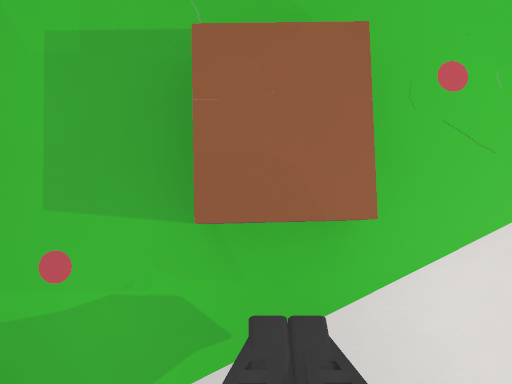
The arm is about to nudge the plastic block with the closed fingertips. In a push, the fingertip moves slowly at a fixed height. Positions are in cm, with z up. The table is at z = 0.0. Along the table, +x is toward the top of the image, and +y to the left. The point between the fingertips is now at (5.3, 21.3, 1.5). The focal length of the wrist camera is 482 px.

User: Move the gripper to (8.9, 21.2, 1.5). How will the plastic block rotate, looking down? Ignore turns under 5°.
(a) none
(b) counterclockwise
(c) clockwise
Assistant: a
